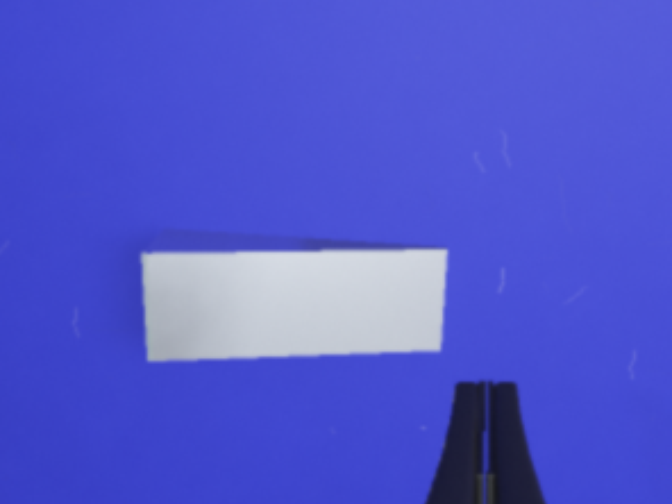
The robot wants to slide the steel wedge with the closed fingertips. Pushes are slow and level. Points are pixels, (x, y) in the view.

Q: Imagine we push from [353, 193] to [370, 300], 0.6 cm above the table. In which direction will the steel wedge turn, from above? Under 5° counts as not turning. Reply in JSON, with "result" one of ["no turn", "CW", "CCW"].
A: {"result": "CW"}

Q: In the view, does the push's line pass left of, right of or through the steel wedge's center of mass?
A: Right of it

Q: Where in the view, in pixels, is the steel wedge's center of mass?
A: [265, 295]

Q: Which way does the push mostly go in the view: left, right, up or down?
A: down
